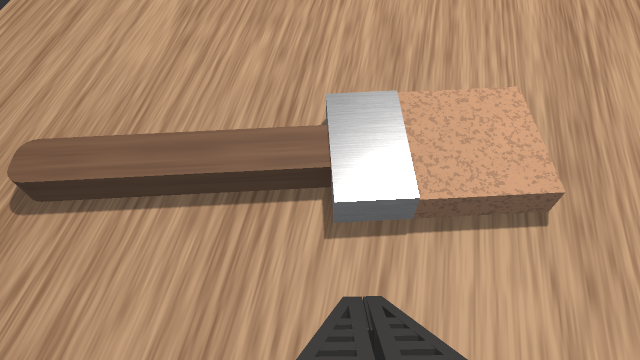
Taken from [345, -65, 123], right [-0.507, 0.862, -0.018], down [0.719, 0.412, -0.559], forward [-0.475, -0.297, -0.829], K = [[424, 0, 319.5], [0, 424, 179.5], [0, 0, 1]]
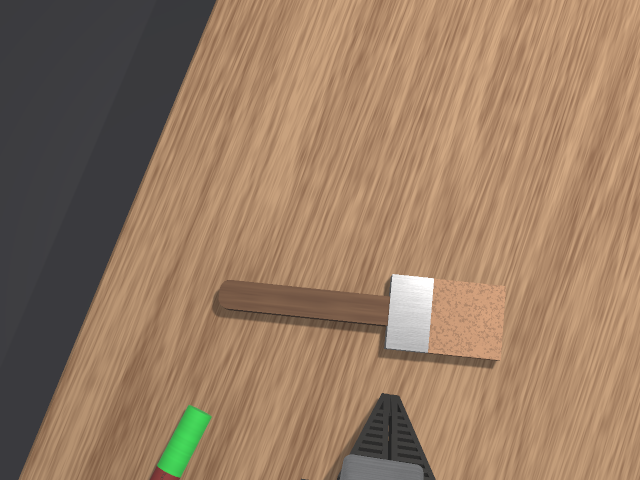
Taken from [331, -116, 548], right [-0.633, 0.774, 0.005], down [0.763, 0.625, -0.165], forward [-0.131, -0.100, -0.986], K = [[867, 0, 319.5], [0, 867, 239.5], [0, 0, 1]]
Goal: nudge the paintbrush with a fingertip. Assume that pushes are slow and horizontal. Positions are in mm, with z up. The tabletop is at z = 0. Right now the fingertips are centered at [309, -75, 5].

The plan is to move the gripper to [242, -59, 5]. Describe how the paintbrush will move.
It slides, and turns counterclockwise by about 10° (seen from above).

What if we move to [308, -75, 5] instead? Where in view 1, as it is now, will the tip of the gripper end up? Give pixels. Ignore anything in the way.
[363, 310]

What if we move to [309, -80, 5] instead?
[345, 301]
